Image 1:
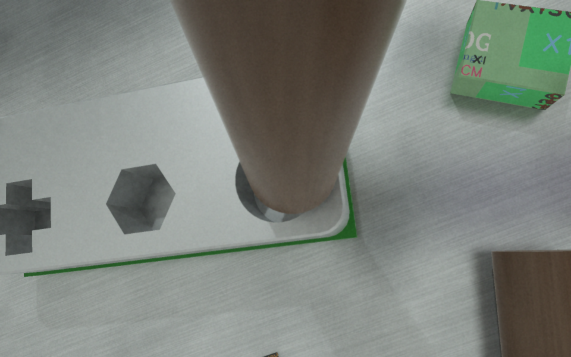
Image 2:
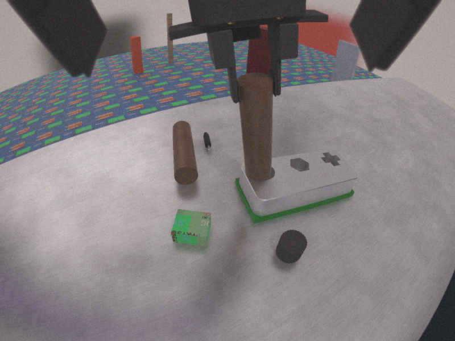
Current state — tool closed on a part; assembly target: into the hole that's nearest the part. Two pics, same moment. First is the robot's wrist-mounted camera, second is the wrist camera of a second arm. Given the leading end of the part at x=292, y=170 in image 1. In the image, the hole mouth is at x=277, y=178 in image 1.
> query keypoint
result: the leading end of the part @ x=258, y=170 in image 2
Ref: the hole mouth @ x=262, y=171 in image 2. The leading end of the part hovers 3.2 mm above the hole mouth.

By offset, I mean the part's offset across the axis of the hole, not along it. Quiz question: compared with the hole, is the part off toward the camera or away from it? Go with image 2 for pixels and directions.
Toward it
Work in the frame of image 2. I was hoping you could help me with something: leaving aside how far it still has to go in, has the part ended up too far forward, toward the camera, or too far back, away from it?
forward
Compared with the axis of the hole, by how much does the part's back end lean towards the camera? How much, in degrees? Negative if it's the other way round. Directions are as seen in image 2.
9
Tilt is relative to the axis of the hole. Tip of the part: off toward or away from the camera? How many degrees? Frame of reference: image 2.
Away, 9°
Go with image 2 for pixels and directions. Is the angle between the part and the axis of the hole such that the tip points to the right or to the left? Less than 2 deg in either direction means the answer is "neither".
right
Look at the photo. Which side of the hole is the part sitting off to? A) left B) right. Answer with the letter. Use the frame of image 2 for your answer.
A
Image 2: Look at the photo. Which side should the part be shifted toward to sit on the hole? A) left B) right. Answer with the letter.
B
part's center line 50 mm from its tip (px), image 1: x=291, y=108
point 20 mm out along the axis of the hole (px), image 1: x=262, y=167
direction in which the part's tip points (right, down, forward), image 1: [0.02, 0.25, 0.97]
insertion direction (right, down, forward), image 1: [0.20, 0.16, 0.97]
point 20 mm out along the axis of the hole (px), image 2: x=264, y=157
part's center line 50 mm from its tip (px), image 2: x=257, y=137
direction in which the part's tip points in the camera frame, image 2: [0.11, 0.66, 0.74]
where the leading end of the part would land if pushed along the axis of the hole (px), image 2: x=257, y=172
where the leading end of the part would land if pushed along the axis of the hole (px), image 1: x=293, y=171
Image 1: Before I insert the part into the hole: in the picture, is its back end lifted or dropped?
Lifted
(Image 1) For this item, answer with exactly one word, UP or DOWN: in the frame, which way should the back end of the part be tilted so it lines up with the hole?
DOWN
